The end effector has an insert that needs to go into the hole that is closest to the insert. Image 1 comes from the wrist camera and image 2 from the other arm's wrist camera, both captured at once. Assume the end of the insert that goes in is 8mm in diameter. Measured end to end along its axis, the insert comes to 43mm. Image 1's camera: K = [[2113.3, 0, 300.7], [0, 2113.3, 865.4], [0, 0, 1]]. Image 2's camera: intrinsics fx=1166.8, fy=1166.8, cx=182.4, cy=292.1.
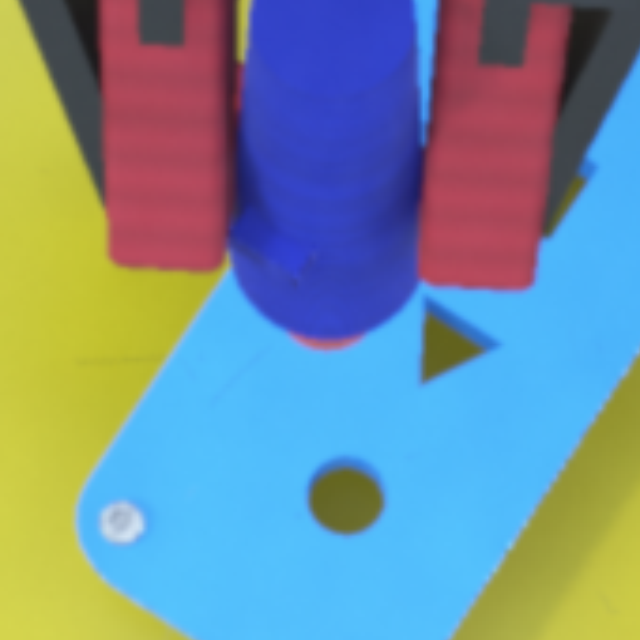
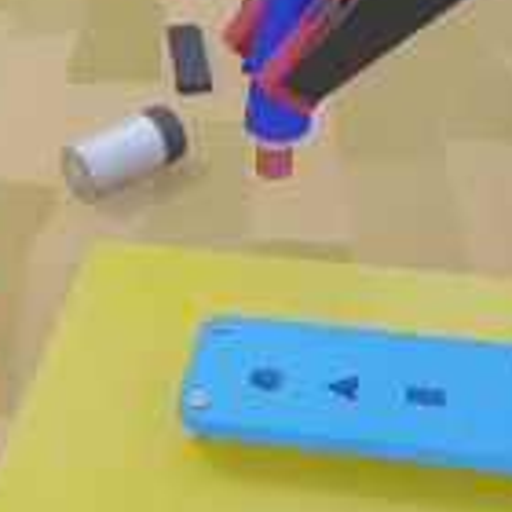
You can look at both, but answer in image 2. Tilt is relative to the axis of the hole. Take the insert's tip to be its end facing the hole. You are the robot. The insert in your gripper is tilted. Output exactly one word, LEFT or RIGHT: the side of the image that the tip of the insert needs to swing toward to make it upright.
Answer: RIGHT
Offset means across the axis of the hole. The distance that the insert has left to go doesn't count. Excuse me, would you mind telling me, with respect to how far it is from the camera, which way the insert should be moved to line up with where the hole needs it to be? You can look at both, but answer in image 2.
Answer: Nearer the camera
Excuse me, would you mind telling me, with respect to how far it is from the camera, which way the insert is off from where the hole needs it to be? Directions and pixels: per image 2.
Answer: Too far from the camera
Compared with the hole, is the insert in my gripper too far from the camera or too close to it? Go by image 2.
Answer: It's too far from the camera.
